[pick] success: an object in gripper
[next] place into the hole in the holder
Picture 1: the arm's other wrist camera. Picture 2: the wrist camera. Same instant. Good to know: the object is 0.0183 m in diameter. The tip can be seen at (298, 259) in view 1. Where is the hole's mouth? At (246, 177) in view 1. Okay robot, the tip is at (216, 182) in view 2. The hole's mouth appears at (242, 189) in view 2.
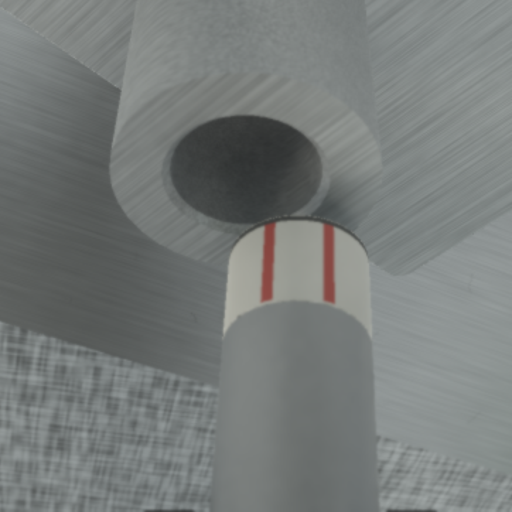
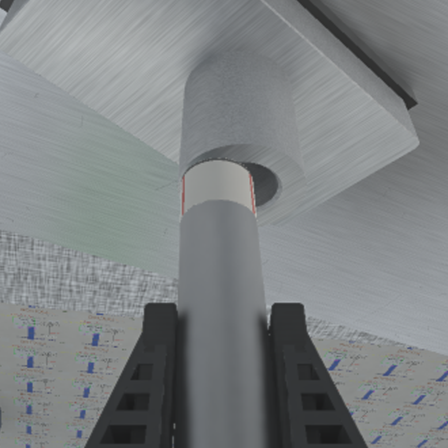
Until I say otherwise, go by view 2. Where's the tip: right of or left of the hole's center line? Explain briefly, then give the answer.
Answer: Tip at (216, 182), hole at (242, 189)
Gap along the axis ≈ 5.6 mm
Pushed straight in, it lands at (216, 165)
Its miss has a component of 24.6 px left
Scale that way ≈ 3.72 px/mm
Offset = 24.6 / 3.72 = 6.6 mm
Answer: Left

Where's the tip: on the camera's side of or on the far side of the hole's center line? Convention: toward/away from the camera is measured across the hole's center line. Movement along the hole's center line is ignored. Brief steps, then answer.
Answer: View 2: tip at (216, 182), hole at (242, 189)
View 1: tip at (298, 259), hole at (246, 177)
Let g be the gap along the axis, d the offset away from view 2's camera, and s the offset to the right in view 2
s ≈ -6.6 mm
In view 2 it looks -2.1 mm out along the axis: 0.77 g + 0.64 d + 0.02 s = -2.1
In view 1 it looks 10.5 mm out along the axis: 0.71 g - 0.71 d + 0.05 s = 10.5
Solving: g = 5.5 mm, d = -9.7 mm
Answer: Camera's side

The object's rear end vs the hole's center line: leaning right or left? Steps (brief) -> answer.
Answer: Tip at (216, 182)
50 mm back along its center line: (224, 383)
If it were straight, that would be at (216, 387)
The difference has a component of 8.0 px right
At about 5.36 px/mm, that's 8.0 / 5.36 = 1.5 mm
Its rear end leans asin(1.5 / 50) = 2° that way, so its tip points left
Answer: Right

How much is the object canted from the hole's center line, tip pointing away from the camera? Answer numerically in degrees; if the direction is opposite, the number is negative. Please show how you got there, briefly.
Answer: Tip at (216, 182)
50 mm back along its center line: (224, 383)
If it were straight, that would be at (216, 387)
The difference has a component of 2.9 px towards the camera
At about 2.35 px/mm, that's 2.9 / 2.35 = 1.2 mm
Its rear end leans asin(1.2 / 50) = 1° that way, so its tip points away from the camera
Answer: 1

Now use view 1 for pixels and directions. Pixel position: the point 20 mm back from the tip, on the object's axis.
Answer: (296, 392)

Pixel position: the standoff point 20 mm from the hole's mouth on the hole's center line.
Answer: (242, 300)

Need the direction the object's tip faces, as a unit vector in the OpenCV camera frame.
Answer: [0.03, -0.66, 0.75]

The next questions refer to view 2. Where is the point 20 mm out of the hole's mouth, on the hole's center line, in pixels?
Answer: (244, 252)

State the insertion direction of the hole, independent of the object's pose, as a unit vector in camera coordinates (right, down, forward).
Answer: [0.00, -0.63, 0.78]

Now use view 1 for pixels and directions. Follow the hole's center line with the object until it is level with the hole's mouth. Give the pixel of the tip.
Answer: (298, 227)

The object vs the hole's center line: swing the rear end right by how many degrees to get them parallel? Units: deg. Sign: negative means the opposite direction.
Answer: 2

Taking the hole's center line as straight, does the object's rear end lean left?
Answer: Yes
